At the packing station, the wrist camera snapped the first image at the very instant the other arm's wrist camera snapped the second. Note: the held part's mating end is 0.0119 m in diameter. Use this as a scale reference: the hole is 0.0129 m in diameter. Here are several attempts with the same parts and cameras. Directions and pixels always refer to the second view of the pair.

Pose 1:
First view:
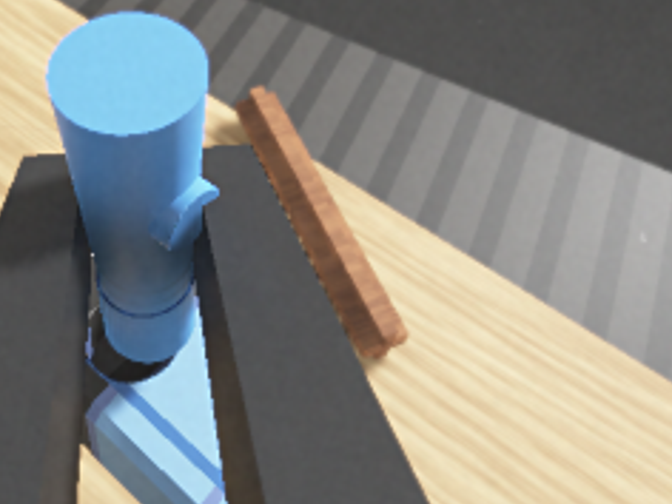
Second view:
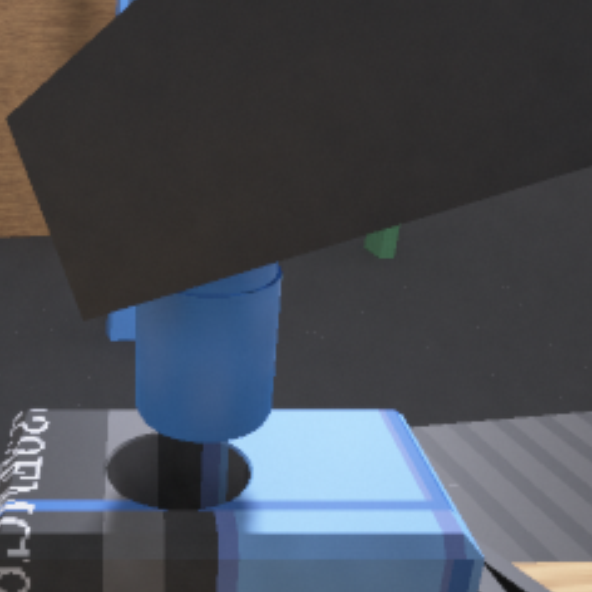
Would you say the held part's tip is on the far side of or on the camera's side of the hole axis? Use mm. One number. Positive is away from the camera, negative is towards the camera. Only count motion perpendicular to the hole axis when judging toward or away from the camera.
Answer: 1.5

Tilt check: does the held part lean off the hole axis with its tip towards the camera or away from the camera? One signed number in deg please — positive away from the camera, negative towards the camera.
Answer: 2
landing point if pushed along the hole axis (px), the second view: (200, 459)

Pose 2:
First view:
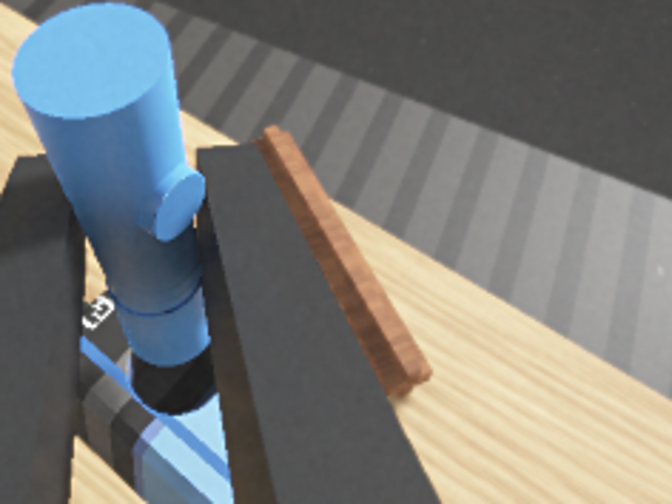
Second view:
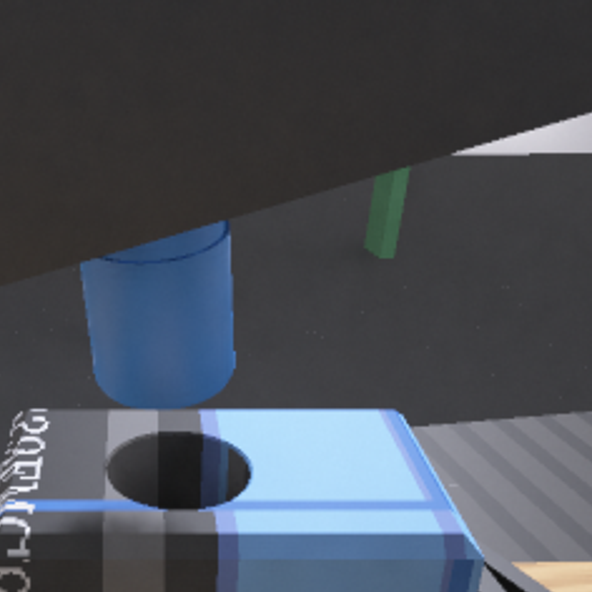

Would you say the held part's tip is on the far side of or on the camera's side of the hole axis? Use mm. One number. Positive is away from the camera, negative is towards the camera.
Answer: 0.5

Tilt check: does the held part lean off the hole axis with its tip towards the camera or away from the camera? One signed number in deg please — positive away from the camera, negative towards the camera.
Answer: 7
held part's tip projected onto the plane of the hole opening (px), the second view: (162, 464)

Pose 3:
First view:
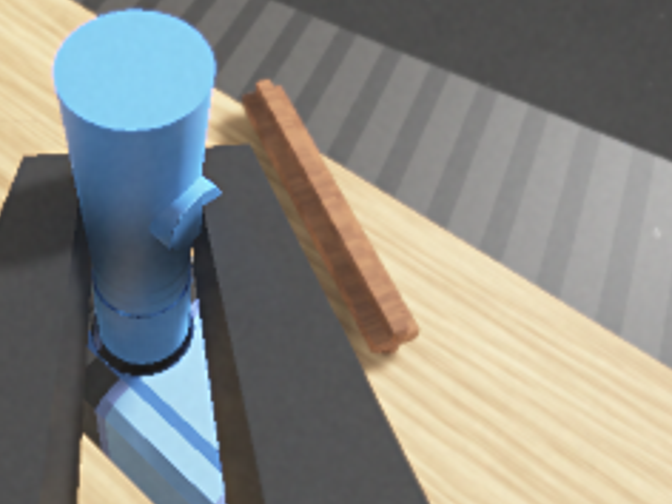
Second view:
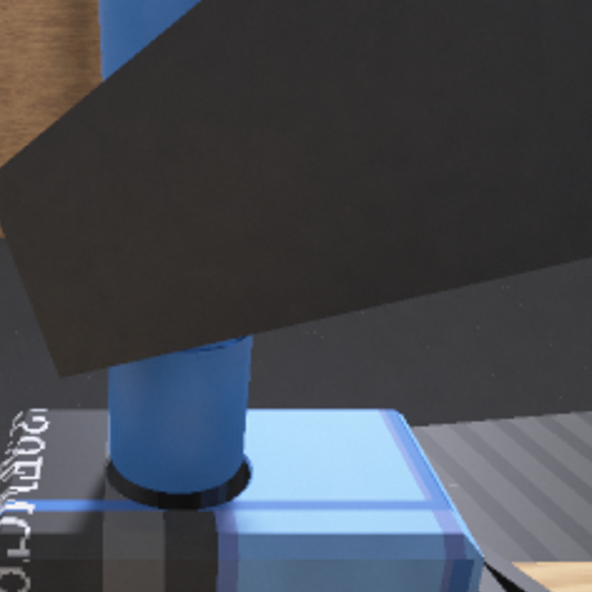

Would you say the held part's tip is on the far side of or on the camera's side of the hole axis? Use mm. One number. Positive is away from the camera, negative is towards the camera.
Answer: 0.3

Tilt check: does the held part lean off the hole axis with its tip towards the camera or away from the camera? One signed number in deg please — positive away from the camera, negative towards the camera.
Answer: 0
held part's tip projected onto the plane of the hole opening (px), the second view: (175, 465)

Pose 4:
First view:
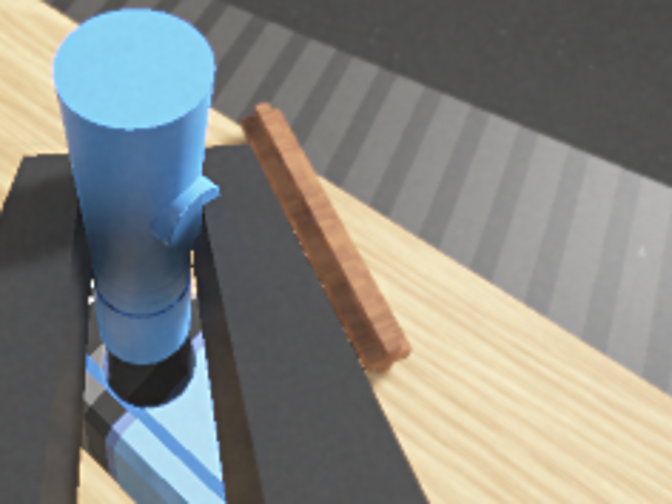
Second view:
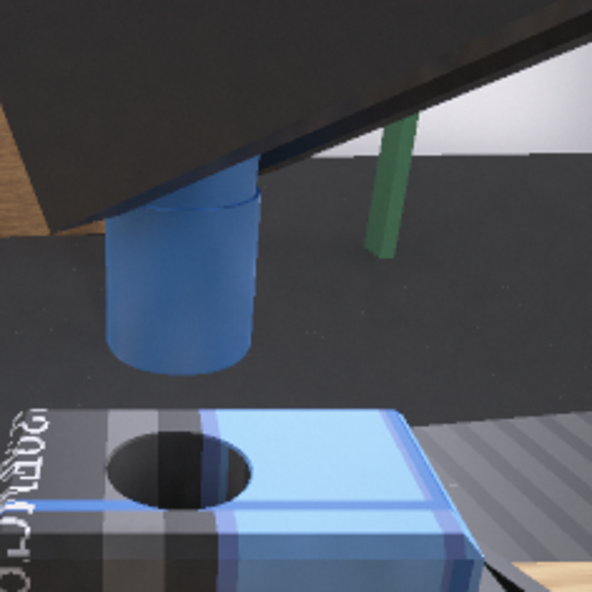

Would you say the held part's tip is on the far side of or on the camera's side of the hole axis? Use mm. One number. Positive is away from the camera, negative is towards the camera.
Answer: -0.3

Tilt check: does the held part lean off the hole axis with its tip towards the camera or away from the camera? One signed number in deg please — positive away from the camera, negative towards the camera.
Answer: 0
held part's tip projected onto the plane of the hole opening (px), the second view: (175, 469)

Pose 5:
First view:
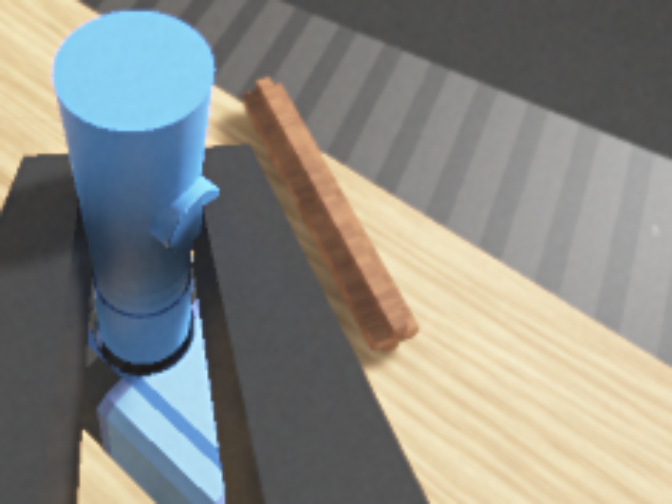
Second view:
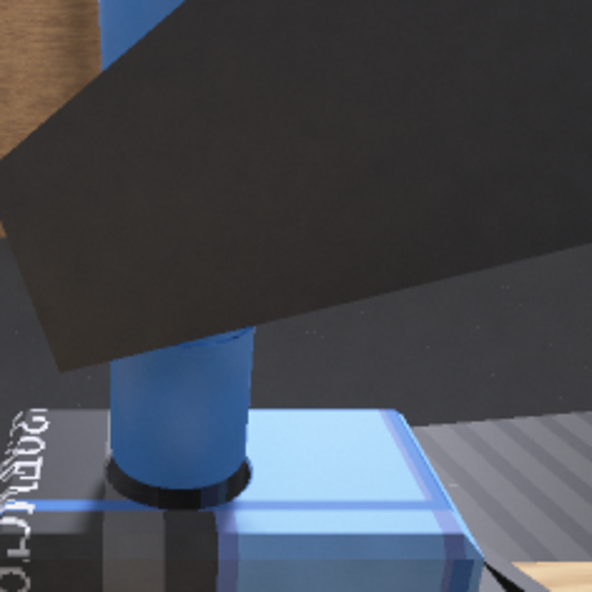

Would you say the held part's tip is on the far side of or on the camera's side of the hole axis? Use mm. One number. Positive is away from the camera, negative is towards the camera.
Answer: 0.1

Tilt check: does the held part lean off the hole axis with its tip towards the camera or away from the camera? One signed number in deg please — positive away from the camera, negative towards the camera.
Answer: 0
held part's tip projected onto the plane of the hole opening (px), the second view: (177, 467)

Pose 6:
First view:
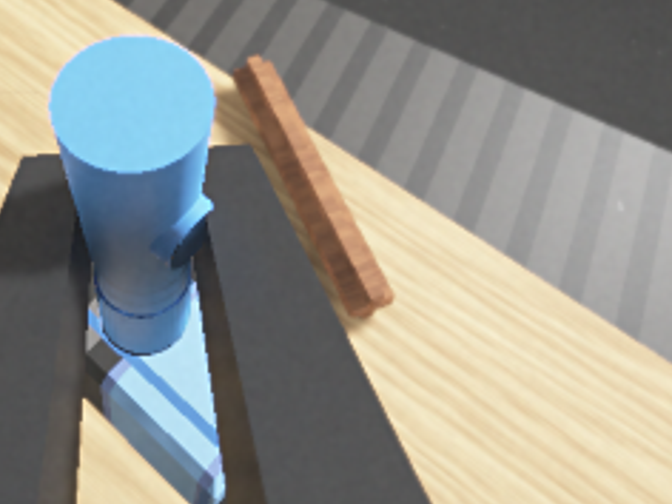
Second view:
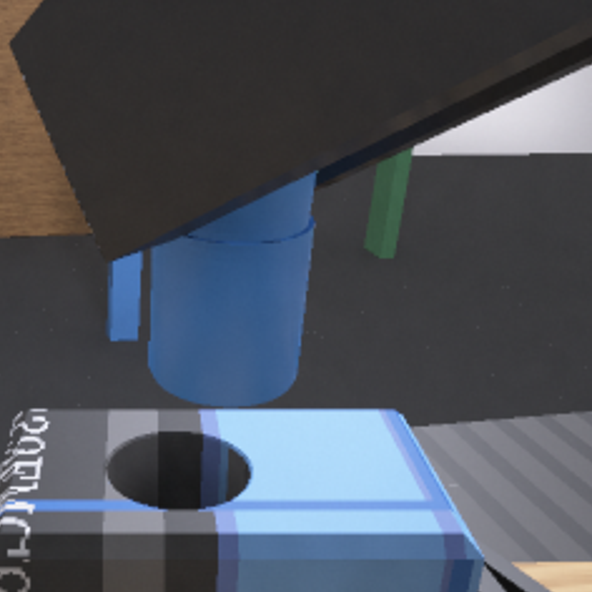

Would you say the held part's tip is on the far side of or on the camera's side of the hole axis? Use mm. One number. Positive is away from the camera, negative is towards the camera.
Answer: -2.5

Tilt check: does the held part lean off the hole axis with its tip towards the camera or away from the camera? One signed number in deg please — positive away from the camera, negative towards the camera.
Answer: 3
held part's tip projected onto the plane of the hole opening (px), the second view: (216, 485)
